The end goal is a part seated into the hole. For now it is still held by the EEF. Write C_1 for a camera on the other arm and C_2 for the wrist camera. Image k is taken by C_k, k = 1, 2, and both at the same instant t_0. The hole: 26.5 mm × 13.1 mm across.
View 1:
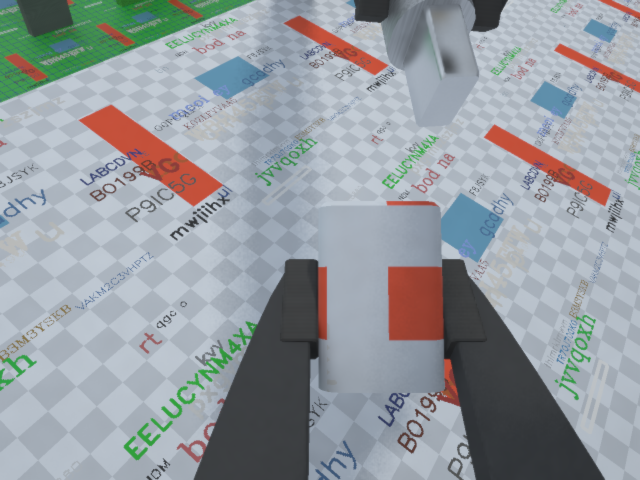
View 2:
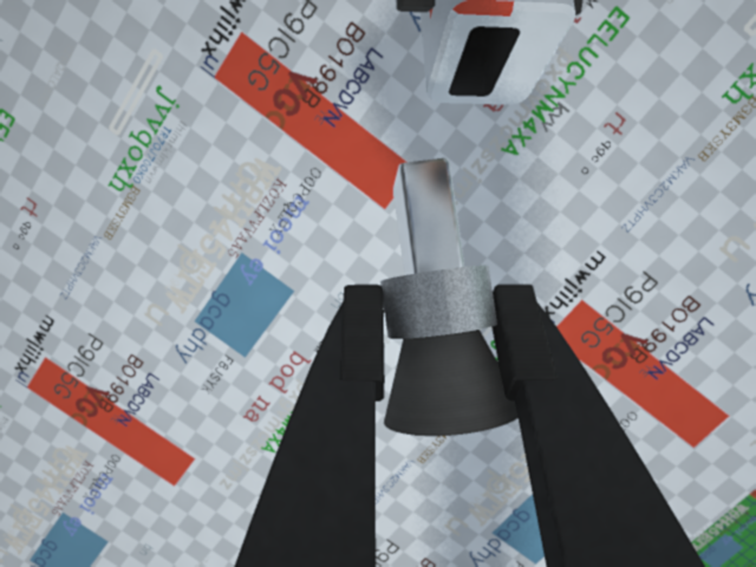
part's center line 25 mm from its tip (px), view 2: (432, 273)
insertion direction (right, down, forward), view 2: [-0.04, -0.96, 0.28]
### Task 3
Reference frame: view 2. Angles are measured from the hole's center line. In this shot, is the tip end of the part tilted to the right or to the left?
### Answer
It's tilted to the left.
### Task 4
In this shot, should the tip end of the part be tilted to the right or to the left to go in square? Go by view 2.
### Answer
It should be tilted to the right.
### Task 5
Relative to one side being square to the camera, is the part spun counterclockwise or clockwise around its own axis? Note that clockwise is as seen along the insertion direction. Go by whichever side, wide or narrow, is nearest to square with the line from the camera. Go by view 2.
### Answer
clockwise
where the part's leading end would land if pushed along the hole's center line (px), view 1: (448, 212)
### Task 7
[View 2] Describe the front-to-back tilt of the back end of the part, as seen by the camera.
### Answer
Leaning away from the camera
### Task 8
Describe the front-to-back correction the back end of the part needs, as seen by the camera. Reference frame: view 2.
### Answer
Leaning toward the camera
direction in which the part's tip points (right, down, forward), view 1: [0.12, 0.94, -0.31]
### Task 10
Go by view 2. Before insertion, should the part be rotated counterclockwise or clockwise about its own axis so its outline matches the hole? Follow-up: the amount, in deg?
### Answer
5 degrees clockwise
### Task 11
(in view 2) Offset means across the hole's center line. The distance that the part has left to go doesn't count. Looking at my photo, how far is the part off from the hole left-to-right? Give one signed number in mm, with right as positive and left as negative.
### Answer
-18.8 mm
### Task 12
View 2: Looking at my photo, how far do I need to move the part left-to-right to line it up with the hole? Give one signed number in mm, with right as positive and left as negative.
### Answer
+18.8 mm
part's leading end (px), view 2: (418, 174)
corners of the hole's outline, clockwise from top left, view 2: (471, 25), (523, 27), (489, 96), (446, 95)
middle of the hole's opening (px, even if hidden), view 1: (383, 211)
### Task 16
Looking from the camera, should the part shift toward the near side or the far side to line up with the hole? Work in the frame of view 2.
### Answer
Far side
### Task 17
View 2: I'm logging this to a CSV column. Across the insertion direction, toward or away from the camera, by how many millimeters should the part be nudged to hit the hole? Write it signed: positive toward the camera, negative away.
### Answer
-5.1
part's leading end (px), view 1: (446, 103)
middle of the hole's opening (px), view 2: (481, 64)
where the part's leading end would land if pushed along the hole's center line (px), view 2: (410, 63)
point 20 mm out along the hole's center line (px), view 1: (382, 145)
